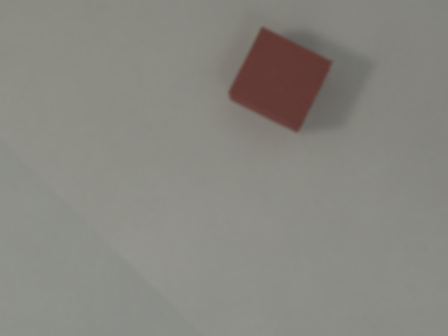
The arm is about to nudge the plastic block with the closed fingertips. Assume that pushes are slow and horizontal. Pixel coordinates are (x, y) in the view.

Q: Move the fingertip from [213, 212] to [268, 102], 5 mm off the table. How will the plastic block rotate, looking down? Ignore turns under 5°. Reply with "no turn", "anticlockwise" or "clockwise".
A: no turn
